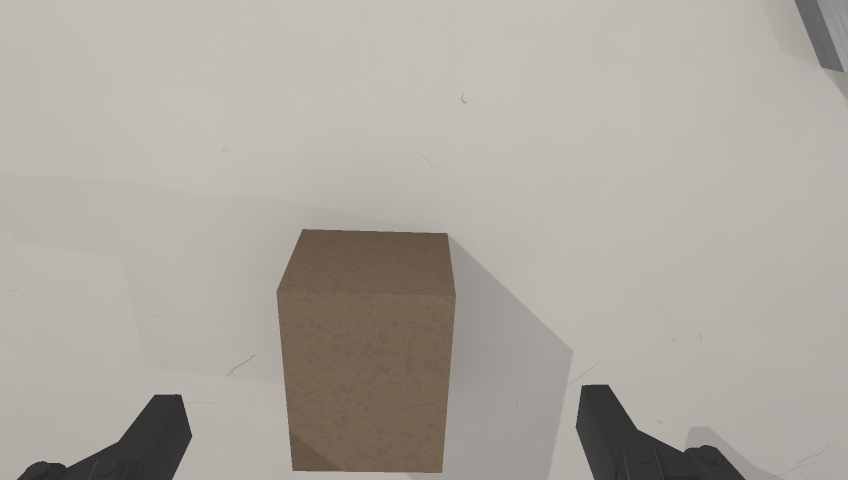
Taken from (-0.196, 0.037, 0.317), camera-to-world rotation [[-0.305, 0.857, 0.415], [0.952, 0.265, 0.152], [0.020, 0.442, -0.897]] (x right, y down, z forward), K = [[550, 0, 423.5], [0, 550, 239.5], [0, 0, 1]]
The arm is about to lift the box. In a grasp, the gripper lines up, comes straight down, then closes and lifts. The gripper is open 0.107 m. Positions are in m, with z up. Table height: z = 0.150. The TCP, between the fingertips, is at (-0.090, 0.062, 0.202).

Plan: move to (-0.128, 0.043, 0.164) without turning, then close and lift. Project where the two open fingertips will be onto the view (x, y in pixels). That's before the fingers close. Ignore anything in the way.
(185, 218) and (539, 212)

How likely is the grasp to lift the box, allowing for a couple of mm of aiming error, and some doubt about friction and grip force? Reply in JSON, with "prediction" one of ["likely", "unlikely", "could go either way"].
{"prediction": "unlikely"}
